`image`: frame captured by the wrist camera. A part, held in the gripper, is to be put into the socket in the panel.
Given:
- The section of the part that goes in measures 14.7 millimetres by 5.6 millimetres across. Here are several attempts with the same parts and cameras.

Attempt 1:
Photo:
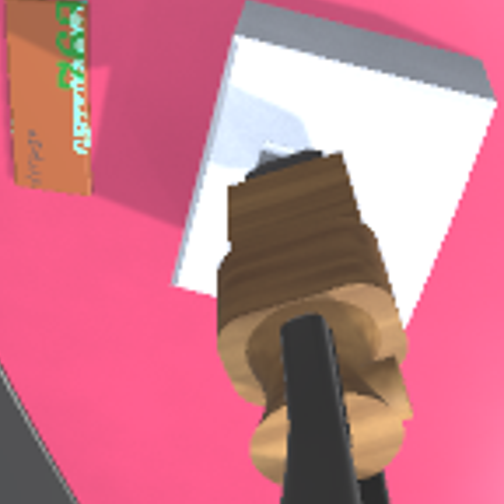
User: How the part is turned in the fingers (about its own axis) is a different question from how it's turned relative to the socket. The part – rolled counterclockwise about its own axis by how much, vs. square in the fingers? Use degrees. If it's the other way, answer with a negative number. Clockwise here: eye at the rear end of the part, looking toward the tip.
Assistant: -2
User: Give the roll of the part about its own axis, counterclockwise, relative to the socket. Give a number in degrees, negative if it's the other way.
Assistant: 32
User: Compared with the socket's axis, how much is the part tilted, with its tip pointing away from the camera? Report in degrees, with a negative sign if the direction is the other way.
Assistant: 1
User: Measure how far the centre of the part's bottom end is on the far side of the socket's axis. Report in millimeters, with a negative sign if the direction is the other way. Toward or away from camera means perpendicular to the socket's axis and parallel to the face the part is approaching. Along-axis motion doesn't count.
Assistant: 0
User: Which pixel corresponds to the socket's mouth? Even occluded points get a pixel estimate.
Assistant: [298, 165]

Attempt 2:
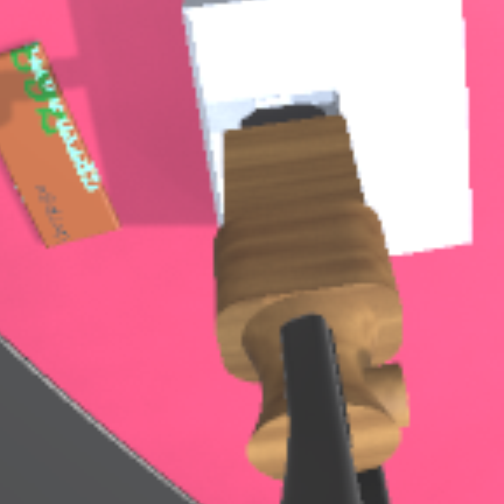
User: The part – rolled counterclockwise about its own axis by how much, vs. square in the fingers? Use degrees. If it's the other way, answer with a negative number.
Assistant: -12
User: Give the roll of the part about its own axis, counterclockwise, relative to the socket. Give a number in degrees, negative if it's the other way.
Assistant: 1
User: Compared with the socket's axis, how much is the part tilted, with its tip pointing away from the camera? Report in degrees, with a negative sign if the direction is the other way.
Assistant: -9
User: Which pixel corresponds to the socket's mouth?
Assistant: [297, 109]
